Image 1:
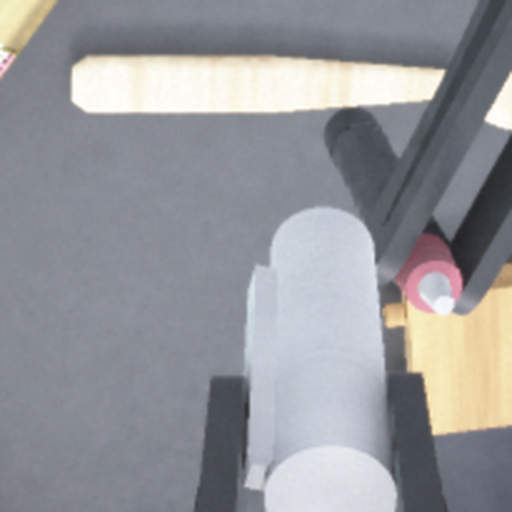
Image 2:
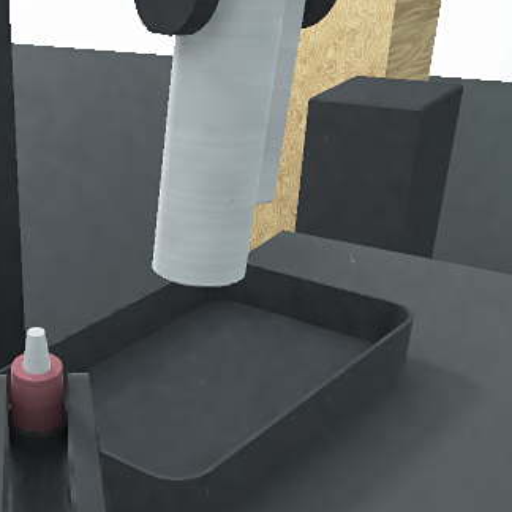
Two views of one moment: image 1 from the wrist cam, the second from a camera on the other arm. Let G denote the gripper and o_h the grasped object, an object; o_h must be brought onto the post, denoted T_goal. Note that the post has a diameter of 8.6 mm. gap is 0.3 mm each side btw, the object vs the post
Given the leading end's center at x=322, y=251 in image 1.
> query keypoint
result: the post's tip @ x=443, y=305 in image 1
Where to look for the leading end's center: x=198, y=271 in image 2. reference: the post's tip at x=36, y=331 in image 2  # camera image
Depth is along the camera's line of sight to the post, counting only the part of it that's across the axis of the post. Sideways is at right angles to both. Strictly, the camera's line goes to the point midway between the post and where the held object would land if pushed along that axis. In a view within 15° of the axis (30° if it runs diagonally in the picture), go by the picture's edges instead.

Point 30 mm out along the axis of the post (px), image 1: x=500, y=410
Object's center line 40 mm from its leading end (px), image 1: x=328, y=450
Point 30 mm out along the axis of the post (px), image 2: x=32, y=140
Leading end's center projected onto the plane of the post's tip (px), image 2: x=190, y=345
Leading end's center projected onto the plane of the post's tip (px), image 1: x=308, y=216

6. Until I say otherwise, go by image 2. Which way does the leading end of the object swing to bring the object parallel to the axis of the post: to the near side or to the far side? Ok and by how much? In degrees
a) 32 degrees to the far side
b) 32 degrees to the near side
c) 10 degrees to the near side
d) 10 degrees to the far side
d

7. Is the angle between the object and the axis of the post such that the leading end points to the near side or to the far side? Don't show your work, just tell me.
Near side

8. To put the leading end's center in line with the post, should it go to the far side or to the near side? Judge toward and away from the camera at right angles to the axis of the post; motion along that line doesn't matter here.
Far side

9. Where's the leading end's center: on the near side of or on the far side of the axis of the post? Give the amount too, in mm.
Near side, 2.2 mm

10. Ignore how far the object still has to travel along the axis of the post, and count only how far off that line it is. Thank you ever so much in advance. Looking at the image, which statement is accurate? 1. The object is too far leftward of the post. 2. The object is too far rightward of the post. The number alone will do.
2

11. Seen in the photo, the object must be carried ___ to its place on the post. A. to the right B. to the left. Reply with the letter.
B

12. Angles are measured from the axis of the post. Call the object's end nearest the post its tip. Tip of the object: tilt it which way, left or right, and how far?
2° to the right
